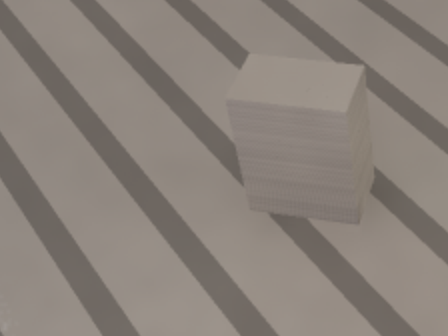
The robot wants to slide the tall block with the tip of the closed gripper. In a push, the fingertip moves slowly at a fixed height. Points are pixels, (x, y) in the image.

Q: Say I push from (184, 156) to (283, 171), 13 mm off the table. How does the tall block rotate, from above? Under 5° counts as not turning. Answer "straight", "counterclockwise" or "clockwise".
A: straight
